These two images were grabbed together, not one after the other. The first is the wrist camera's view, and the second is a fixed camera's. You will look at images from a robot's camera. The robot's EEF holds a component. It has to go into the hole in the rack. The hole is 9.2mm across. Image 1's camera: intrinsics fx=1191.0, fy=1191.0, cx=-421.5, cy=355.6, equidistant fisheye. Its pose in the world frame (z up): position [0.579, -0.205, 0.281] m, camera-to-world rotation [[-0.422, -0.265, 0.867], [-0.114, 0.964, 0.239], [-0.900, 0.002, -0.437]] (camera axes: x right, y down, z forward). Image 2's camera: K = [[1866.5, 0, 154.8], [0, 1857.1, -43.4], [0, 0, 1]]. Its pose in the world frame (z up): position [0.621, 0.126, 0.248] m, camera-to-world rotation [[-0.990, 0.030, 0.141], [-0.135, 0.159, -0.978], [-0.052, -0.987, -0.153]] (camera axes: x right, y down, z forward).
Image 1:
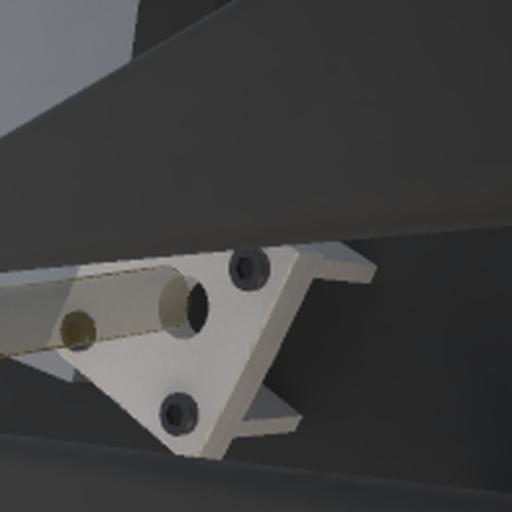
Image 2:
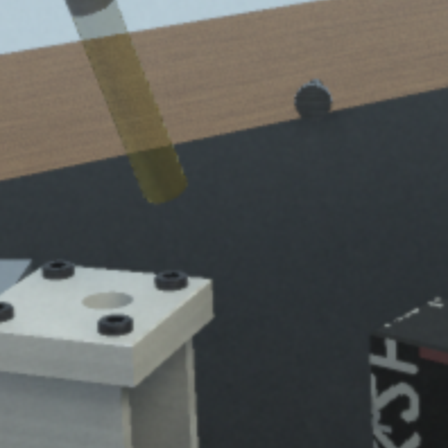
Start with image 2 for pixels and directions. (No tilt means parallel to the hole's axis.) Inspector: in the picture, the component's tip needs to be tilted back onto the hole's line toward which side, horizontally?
Left
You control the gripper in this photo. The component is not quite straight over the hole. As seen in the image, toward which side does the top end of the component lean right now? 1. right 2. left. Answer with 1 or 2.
2
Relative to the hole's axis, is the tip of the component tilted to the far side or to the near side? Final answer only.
Far side
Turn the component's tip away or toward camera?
toward
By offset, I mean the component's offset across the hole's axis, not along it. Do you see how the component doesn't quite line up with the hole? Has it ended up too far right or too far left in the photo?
It's ended up too far right.
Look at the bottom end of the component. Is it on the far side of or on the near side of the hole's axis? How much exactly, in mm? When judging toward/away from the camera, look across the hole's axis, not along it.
1.7 mm to the far side
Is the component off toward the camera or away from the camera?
away from the camera
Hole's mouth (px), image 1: (183, 307)
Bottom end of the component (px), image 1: (173, 296)
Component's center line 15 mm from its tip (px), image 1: (75, 311)
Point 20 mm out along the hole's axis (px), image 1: (97, 303)
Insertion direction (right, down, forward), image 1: [0.90, 0.00, 0.44]
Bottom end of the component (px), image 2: (166, 192)
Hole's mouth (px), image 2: (107, 300)
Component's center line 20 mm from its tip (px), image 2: (127, 94)
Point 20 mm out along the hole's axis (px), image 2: (101, 191)
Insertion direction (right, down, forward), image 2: [0.05, 0.99, 0.15]
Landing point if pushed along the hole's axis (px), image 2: (172, 293)
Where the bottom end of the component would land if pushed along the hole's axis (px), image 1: (249, 301)
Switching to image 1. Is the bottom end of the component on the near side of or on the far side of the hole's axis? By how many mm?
11.5 mm to the near side
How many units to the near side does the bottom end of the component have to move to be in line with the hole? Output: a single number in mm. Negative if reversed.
-11.5
